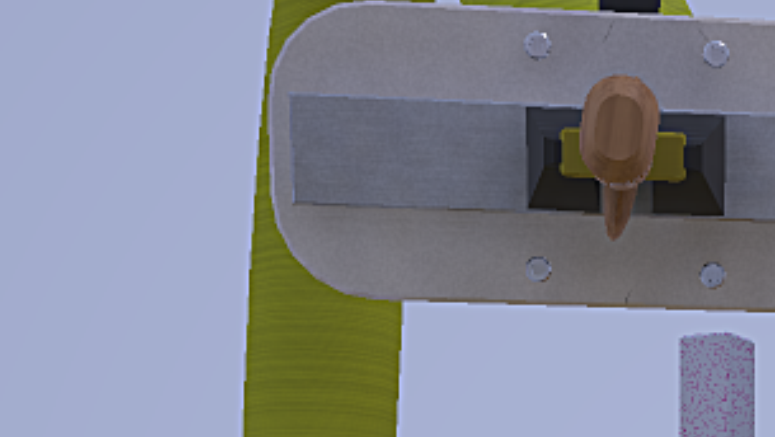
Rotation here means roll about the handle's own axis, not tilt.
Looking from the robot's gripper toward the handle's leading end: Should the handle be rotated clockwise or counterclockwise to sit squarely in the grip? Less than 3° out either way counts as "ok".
clockwise
